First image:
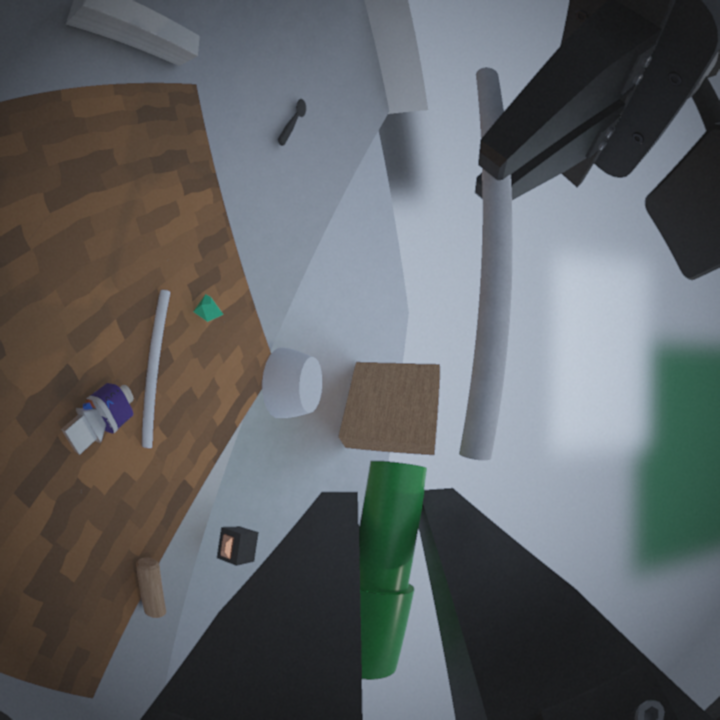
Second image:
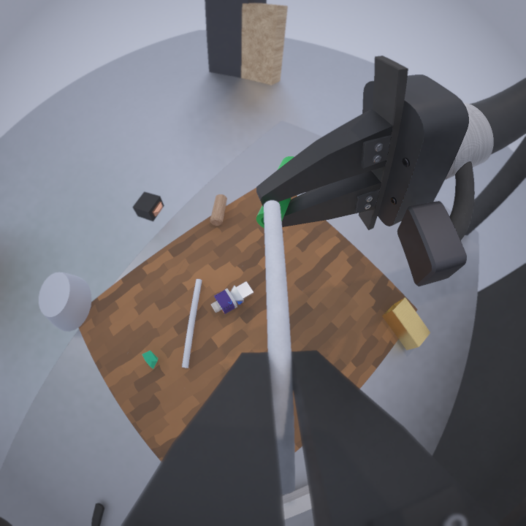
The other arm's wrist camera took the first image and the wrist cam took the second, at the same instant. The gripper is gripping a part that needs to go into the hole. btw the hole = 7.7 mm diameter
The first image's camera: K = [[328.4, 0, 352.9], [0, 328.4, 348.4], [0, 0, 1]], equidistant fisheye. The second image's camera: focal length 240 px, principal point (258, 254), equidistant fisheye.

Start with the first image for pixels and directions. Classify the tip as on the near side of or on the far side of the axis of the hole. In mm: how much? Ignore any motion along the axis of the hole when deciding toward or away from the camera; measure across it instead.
Near side, 2.0 mm
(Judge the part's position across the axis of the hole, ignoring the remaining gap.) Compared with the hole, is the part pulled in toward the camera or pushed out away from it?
Pulled in
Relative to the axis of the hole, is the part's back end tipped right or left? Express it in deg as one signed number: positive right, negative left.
4
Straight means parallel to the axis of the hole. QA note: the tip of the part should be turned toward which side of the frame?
Right
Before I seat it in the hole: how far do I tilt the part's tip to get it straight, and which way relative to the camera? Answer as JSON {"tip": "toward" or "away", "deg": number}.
{"tip": "toward", "deg": 21}
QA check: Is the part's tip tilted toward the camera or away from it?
The tip is tilted 21° away from the camera.
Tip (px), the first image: (474, 456)
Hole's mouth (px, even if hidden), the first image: (398, 465)
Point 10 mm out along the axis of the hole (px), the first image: (404, 423)
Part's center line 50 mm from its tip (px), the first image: (497, 236)
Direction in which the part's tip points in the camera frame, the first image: [-0.14, 0.99, -0.05]
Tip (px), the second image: (271, 206)
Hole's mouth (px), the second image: (267, 222)
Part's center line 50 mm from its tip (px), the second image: (277, 312)
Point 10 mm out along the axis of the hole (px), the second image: (261, 237)
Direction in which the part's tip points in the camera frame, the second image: [-0.01, -0.83, 0.55]
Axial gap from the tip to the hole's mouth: 3.3 mm
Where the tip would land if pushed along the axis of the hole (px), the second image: (274, 201)
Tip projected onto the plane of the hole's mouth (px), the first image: (473, 470)
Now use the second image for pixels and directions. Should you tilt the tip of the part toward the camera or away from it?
toward
